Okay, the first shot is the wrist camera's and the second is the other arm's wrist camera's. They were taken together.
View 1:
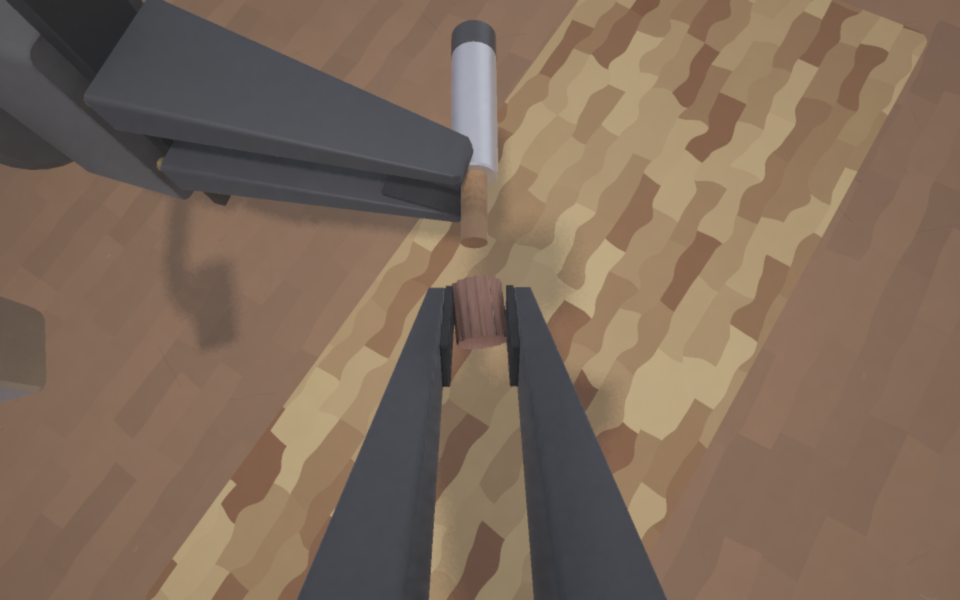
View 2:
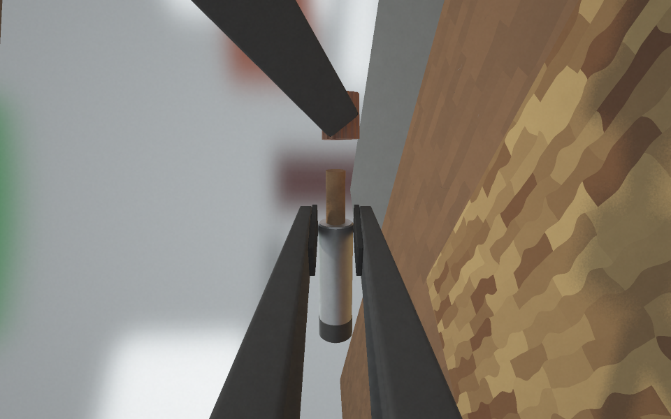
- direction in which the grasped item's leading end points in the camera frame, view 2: [0.02, 0.99, 0.16]
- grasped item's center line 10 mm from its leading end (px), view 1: [479, 317]
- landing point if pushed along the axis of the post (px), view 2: [340, 170]
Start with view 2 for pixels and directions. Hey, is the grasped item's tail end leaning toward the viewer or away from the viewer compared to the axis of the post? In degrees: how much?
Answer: 7° away
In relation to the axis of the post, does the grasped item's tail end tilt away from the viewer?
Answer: yes
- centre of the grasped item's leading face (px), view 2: [340, 139]
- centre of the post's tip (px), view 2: [335, 170]
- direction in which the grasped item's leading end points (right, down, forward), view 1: [-0.12, -0.94, 0.32]
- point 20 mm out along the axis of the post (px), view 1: [474, 307]
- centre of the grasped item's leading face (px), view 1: [475, 284]
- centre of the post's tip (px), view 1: [474, 242]
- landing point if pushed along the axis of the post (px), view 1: [475, 245]
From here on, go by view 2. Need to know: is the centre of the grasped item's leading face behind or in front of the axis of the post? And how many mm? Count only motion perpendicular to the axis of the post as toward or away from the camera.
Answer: 0.4 mm behind
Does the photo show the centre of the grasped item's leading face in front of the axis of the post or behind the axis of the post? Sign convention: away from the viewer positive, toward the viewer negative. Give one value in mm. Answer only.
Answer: 0.4
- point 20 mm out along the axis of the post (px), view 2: [335, 120]
